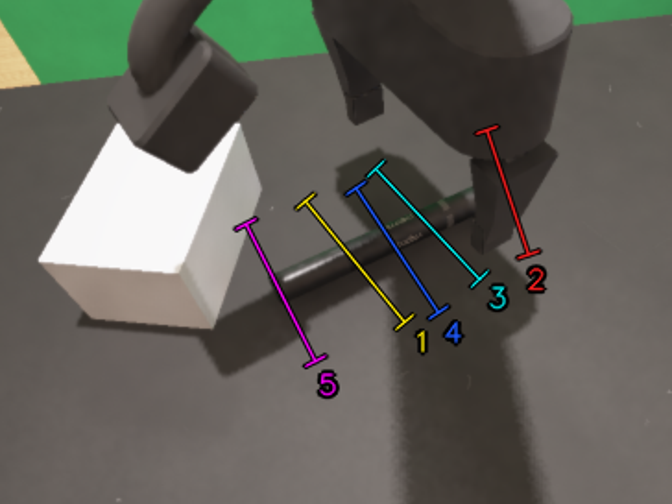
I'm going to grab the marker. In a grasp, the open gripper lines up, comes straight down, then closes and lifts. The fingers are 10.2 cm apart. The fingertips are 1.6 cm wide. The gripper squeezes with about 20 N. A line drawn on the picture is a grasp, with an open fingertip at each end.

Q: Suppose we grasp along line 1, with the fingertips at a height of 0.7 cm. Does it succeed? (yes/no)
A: yes
